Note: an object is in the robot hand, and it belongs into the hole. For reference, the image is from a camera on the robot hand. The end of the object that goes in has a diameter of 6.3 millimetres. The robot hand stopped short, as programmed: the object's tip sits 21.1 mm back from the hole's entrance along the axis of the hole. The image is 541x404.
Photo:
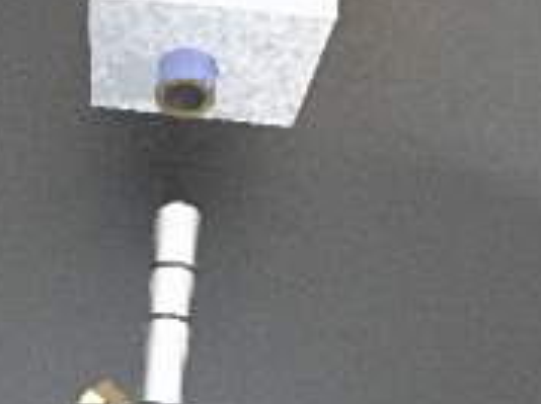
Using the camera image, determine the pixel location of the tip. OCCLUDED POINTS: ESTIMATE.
[178, 209]
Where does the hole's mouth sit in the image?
[184, 97]
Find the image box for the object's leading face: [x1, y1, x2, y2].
[163, 202, 194, 216]
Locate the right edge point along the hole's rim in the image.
[205, 99]
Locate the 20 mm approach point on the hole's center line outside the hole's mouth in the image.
[171, 216]
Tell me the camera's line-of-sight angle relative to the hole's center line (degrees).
53
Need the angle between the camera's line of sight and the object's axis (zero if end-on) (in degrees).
64
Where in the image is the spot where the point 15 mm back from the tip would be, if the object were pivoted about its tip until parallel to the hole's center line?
[168, 307]
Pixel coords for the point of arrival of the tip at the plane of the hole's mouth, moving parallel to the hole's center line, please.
[193, 79]
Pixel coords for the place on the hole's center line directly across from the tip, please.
[170, 223]
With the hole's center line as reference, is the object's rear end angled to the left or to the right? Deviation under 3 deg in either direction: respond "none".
none
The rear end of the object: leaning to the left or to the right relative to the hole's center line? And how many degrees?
1 deg right
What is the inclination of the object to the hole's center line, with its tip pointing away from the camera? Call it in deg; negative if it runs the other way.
-3
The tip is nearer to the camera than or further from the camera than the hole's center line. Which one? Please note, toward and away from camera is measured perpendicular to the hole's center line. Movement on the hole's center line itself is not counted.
nearer
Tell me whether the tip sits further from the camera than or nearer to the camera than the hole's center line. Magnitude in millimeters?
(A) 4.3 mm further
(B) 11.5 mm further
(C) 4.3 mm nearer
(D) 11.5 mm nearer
C
